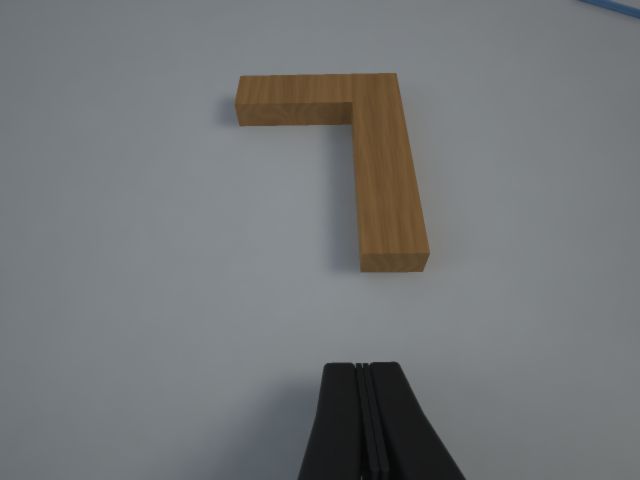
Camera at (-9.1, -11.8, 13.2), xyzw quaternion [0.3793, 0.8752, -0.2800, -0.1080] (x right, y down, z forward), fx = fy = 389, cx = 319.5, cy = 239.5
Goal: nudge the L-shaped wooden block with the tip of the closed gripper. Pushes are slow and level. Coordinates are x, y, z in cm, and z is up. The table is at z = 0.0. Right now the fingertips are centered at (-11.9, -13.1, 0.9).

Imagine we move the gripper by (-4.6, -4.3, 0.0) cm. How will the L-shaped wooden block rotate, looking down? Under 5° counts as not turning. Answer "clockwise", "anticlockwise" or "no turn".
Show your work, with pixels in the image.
The push goes from (361, 391) to (354, 225).
In the image, it goes mostly up.
The center of mass is at (349, 136).
The push's line passes through the center of mass.
Pushing up, through the center of mass, slides it with almost no turn.
Answer: no turn
